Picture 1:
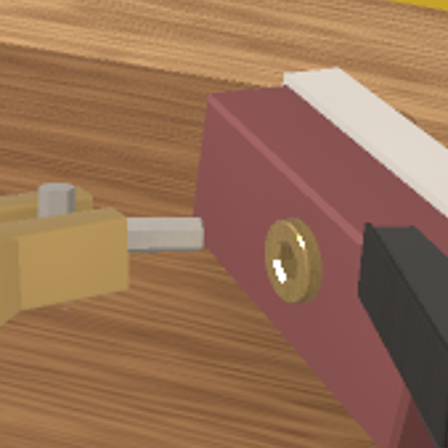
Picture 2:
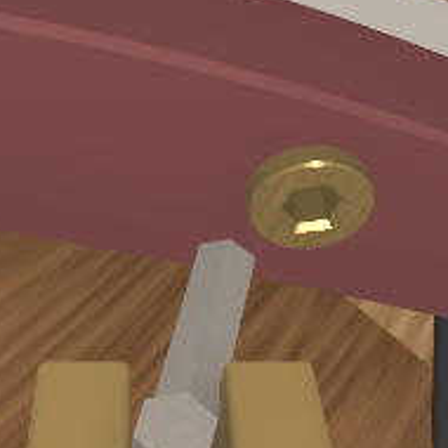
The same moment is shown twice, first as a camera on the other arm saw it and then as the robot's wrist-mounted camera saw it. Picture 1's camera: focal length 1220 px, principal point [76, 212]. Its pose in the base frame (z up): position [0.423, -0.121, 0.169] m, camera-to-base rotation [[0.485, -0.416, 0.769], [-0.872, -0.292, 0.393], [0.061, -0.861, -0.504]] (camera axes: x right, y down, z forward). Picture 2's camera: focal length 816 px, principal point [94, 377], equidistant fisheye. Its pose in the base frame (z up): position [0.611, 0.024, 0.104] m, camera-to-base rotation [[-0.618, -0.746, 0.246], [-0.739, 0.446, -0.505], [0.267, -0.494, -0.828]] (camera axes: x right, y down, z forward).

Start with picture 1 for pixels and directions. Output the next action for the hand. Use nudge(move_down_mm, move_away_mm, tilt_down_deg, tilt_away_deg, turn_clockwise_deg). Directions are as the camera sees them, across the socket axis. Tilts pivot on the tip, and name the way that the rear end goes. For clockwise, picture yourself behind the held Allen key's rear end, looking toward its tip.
nudge(8.7, -11.6, 8, -15, 15)

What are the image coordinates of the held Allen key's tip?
[201, 234]

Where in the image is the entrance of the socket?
[284, 262]

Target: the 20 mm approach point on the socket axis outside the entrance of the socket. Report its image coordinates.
[199, 276]

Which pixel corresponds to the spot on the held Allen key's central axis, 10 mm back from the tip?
[155, 234]

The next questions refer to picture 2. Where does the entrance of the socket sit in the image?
[312, 209]

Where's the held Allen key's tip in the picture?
[226, 258]

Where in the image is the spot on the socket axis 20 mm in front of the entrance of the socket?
[337, 330]

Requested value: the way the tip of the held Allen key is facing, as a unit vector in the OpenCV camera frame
[0.28, -0.80, 0.53]

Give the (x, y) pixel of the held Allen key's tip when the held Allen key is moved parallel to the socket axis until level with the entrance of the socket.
[216, 185]

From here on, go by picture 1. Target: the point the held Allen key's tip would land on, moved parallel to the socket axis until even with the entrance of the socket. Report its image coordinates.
[252, 226]

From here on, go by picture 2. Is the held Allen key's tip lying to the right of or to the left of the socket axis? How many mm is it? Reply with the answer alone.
left, 12.1 mm

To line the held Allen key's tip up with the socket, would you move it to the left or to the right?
right
